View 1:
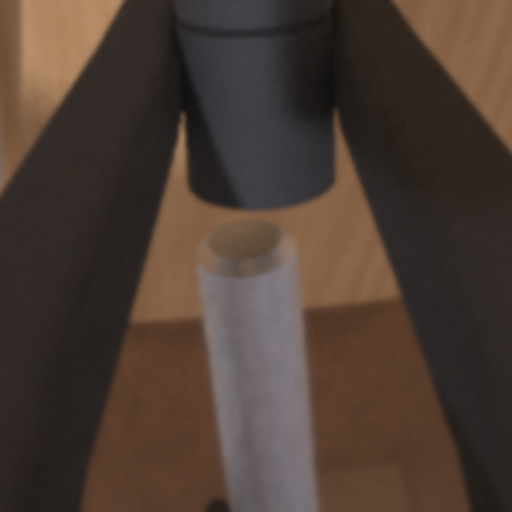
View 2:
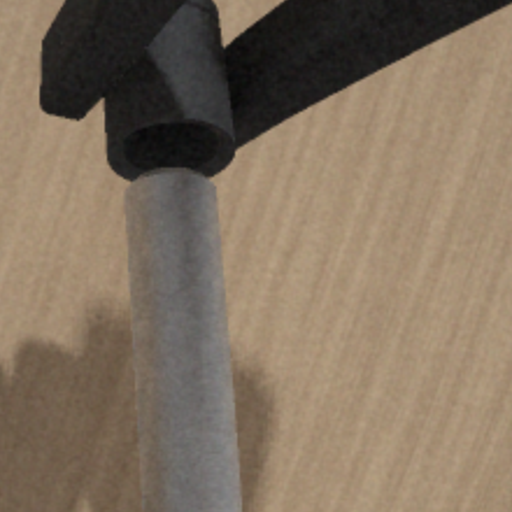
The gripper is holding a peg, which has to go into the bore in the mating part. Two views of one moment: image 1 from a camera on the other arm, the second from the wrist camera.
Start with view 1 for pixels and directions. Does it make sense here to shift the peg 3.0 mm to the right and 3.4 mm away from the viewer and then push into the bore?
Not yet. Swing the peg's back end 3° to the left and 5° toward the viewer, pivoting on its tip. Then make that move, and guide it straight in.
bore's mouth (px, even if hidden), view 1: (261, 179)
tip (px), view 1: (244, 238)
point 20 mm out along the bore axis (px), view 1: (266, 293)
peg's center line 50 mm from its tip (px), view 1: (270, 472)
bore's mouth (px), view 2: (171, 154)
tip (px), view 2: (169, 181)
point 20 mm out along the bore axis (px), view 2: (179, 255)
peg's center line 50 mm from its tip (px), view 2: (190, 479)
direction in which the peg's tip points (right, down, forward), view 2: [-0.05, -0.99, 0.15]
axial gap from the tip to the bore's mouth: 8.3 mm
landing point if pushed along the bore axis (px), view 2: (165, 140)
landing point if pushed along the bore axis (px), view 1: (242, 189)
